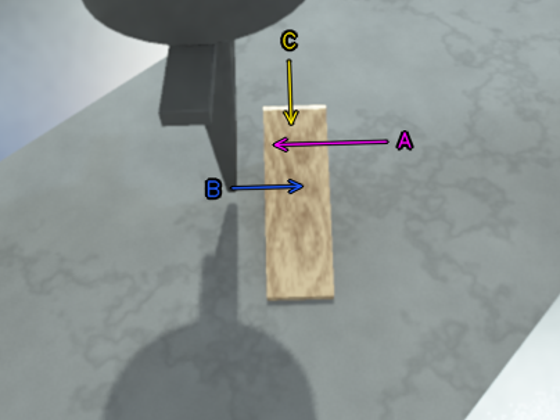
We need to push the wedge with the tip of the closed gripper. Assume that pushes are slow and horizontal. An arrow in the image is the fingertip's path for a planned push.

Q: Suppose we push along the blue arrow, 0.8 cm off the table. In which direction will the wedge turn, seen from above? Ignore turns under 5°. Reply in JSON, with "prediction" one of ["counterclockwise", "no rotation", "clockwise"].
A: {"prediction": "clockwise"}
